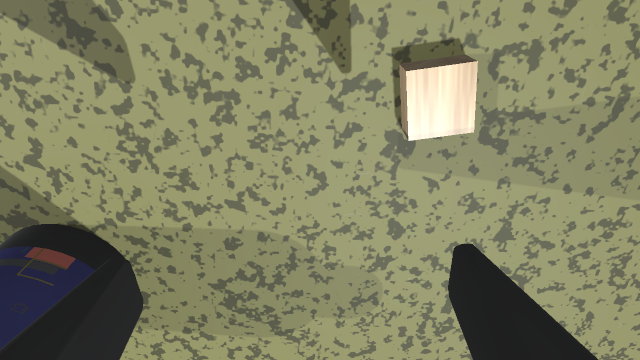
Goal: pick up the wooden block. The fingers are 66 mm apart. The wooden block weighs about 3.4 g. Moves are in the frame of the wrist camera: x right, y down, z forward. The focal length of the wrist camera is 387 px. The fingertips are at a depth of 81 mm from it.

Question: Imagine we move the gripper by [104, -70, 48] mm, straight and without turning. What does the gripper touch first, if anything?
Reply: The wooden block

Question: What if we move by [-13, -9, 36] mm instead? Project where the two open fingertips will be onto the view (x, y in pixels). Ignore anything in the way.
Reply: [150, 219] and [367, 210]
